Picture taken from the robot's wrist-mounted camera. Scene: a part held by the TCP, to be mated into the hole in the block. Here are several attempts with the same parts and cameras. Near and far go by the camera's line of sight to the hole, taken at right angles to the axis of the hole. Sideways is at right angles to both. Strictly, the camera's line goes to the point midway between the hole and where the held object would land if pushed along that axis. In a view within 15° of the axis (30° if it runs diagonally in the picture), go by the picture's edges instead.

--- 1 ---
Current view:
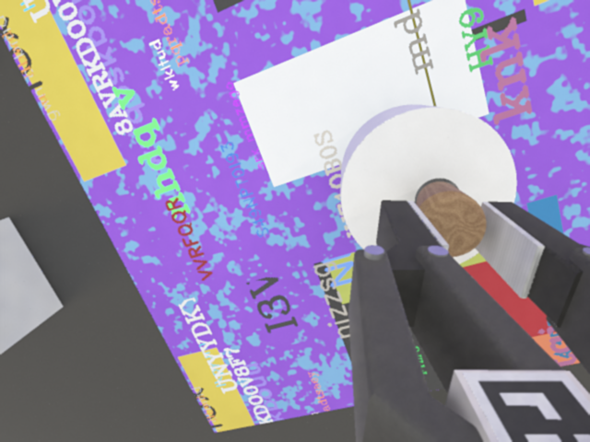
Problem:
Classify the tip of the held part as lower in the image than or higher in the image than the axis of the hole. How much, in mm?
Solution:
0.5 mm lower
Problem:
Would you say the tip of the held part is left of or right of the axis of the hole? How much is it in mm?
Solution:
0.3 mm left
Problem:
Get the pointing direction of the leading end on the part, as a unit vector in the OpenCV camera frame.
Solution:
[0.32, -0.14, 0.94]

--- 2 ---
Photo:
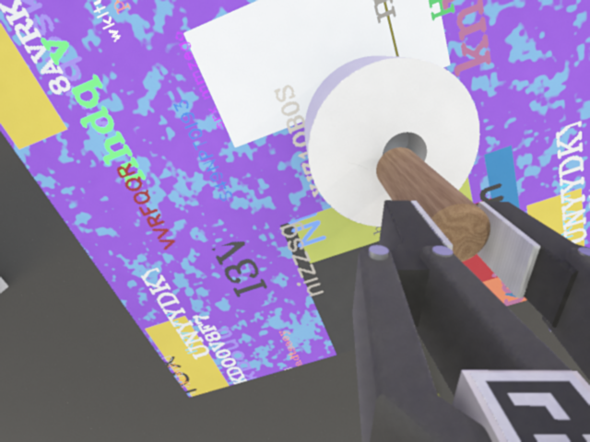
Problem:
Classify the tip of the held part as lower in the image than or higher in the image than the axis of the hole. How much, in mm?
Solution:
4.8 mm lower
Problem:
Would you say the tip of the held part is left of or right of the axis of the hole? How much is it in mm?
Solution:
5.5 mm left
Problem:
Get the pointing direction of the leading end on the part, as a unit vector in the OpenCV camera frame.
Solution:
[-0.01, -0.42, 0.91]

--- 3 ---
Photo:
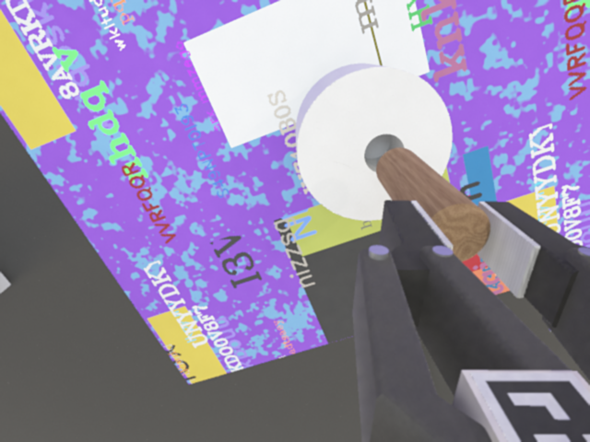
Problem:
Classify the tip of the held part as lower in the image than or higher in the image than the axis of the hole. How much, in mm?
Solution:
0.0 mm
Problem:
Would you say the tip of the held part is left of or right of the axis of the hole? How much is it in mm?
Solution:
0.0 mm
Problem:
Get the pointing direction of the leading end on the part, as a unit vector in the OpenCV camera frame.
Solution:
[-0.01, -0.42, 0.91]

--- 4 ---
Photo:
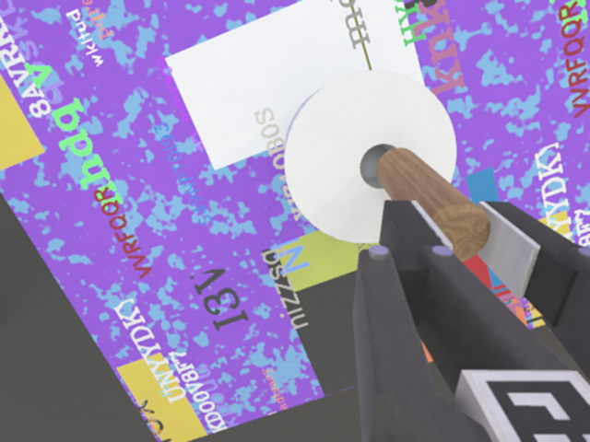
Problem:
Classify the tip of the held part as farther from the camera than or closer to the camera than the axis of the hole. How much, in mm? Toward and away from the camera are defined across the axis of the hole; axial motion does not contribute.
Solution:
5.9 mm farther
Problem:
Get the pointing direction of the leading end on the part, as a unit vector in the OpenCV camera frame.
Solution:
[-0.01, -0.42, 0.91]

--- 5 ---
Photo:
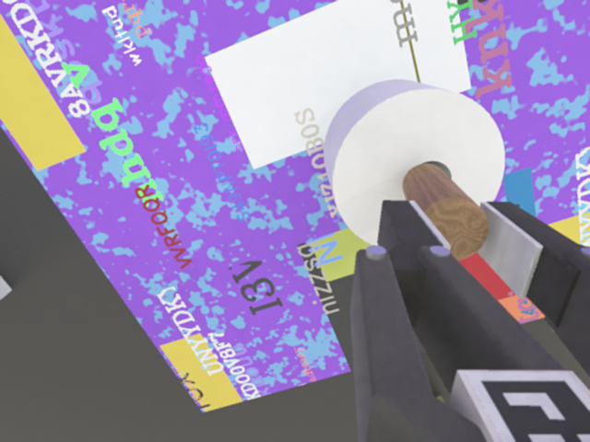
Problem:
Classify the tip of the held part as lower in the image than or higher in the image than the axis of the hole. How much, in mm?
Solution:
0.2 mm higher
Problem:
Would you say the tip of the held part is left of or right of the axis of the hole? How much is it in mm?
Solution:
3.5 mm left
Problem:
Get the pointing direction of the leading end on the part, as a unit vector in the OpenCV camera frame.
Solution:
[0.20, -0.29, 0.93]

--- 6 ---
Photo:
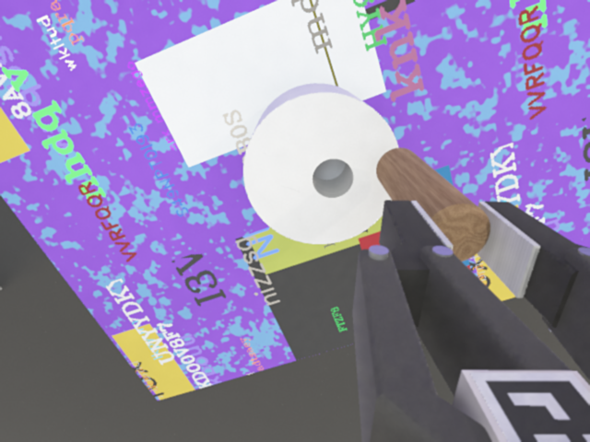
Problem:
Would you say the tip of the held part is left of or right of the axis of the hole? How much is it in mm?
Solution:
31.1 mm right
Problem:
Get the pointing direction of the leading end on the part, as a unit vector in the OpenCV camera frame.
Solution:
[-0.01, -0.42, 0.91]
